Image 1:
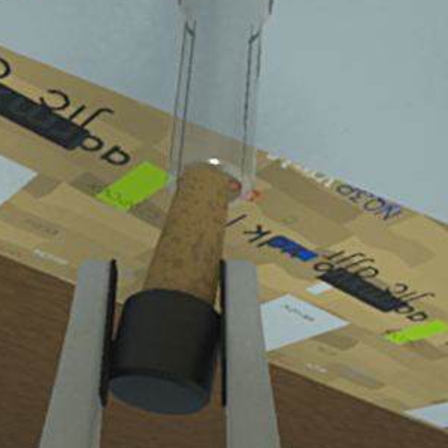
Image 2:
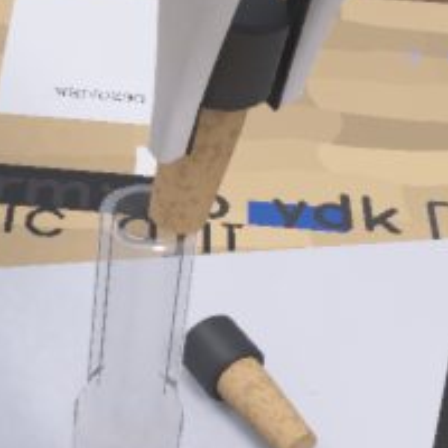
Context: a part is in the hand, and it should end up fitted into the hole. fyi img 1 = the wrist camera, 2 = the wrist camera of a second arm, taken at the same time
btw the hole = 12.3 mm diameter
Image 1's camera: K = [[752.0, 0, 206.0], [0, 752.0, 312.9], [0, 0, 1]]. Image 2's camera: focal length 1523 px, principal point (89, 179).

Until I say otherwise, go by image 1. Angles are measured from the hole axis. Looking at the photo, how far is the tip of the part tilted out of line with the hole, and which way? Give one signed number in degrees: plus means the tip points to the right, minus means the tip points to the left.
7°
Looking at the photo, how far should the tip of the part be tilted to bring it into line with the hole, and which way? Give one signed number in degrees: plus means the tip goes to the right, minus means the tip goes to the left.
-7°
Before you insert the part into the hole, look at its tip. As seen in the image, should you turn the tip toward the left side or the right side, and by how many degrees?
The left side, 7 degrees
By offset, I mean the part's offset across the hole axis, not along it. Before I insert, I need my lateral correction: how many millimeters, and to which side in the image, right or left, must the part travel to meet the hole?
0.8 mm, right
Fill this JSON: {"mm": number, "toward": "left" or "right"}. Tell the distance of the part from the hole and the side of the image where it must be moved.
{"mm": 0.8, "toward": "right"}
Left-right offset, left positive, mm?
0.8 mm
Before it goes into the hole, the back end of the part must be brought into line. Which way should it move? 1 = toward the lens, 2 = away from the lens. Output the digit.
2
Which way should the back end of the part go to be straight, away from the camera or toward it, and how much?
Away from the camera, 3 degrees.
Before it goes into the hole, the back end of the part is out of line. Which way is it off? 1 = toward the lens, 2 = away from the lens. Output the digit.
1
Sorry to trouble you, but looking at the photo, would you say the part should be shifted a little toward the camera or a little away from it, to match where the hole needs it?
away
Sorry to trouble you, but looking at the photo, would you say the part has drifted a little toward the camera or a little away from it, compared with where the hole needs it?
toward
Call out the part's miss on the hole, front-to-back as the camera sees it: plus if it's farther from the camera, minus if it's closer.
-5.9 mm
